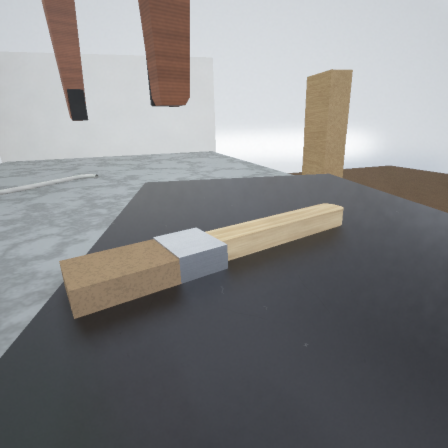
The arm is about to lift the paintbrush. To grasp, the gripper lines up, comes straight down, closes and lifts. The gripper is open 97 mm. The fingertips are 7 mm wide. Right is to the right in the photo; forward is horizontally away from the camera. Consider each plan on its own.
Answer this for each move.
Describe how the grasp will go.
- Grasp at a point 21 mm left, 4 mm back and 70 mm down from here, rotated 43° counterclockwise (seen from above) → It slips out as the fingers close.
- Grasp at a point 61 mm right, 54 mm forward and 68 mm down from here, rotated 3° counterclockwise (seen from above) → It's held firmly, and lifts cleanly.
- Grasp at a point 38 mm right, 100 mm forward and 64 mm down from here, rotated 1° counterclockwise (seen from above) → A finger hits the paintbrush on the way in.
